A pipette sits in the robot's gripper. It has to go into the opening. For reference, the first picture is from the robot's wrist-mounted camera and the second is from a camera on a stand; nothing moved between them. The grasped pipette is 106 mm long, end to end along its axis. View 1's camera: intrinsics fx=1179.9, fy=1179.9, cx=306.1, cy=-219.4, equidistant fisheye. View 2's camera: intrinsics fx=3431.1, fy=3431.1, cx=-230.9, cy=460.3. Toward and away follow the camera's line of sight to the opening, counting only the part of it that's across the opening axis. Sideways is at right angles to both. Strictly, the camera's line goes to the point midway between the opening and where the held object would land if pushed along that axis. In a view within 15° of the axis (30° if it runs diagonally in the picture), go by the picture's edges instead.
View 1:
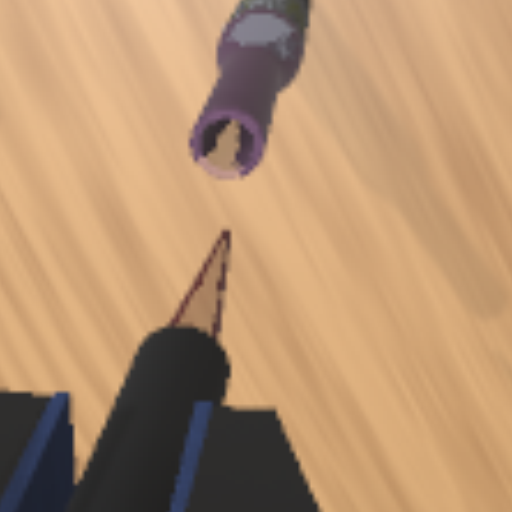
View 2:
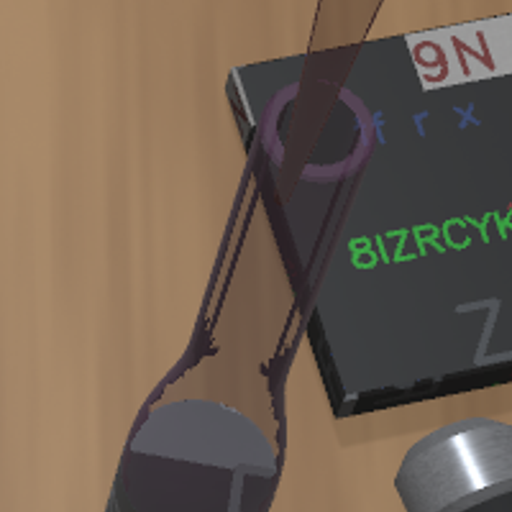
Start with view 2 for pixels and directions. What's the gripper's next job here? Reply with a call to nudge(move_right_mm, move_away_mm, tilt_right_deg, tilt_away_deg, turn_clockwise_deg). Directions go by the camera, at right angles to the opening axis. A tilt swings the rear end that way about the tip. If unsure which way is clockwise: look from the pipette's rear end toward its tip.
nudge(1.2, 12.3, 0, -2, 0)
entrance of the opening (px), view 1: x=227, y=144
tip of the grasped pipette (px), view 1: x=226, y=233
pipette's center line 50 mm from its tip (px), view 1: x=183, y=363
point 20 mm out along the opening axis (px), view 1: x=213, y=181
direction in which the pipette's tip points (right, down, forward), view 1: [0.03, 0.09, 1.00]
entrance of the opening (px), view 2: x=318, y=128
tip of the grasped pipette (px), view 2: x=280, y=199
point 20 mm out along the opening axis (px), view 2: x=356, y=21
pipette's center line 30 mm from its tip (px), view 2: x=341, y=24
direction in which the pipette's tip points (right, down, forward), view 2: [-0.04, 0.44, 0.90]
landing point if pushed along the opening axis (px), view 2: x=270, y=229
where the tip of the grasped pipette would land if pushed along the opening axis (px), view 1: x=230, y=221
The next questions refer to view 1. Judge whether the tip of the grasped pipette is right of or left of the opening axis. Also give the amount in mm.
right, 3.9 mm
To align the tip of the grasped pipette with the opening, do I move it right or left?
left
